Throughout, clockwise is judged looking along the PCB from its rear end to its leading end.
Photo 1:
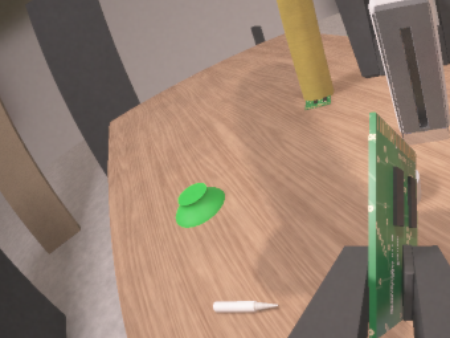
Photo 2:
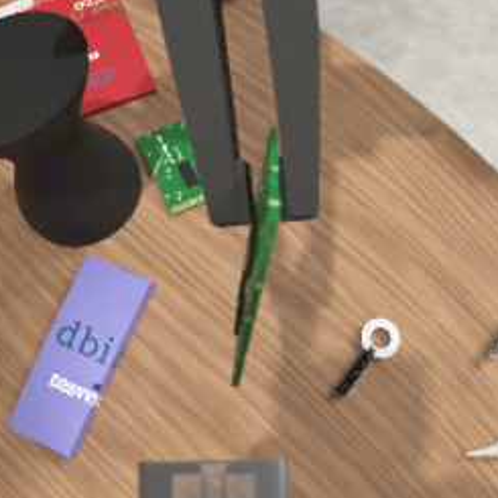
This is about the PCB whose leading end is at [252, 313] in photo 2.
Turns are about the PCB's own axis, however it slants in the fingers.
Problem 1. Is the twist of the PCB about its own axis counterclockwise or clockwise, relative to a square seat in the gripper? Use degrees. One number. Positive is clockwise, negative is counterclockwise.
-18
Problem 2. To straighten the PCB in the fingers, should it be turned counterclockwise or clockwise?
clockwise
